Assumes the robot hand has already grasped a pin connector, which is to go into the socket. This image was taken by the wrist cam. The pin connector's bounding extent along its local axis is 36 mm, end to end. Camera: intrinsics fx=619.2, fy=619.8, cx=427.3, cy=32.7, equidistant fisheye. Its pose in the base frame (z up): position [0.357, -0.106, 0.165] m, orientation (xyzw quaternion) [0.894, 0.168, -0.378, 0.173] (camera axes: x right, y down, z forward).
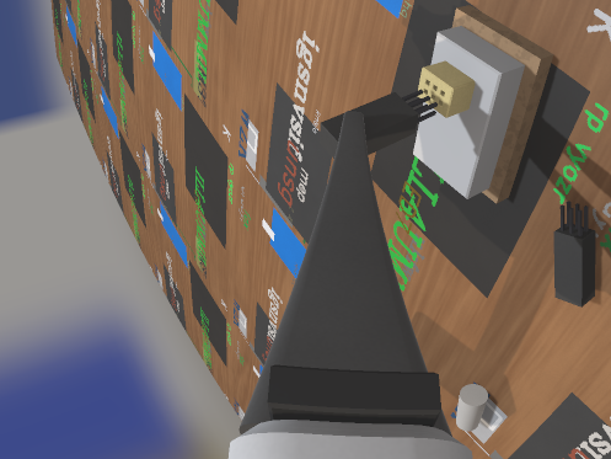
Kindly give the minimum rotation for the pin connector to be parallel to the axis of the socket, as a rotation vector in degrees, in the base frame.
[-6, 1, 0]
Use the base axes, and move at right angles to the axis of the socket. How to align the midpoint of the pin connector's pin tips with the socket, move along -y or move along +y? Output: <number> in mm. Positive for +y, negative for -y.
1.7
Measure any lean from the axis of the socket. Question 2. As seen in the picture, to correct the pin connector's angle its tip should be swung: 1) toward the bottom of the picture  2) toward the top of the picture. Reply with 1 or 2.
1
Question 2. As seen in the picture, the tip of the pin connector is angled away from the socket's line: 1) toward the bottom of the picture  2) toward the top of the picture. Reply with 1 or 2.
2
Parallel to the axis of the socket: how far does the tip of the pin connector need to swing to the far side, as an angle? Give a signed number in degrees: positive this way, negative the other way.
5
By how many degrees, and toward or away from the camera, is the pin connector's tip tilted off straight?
5 degrees, toward the camera.
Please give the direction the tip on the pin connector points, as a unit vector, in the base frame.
[0.01, 0.11, -0.99]
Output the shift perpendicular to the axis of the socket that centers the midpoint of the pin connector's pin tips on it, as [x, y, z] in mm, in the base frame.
[-1.3, 1.7, 0.0]
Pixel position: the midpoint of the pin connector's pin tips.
[428, 101]
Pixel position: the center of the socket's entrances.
[433, 92]
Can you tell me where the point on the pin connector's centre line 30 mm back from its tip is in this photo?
[349, 137]
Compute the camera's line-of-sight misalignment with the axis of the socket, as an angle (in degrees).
50 deg
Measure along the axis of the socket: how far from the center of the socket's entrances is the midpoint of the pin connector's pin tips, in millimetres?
3.1 mm
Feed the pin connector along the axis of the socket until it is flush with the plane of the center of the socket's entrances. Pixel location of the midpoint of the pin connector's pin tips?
[435, 99]
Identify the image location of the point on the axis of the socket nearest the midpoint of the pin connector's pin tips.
[426, 95]
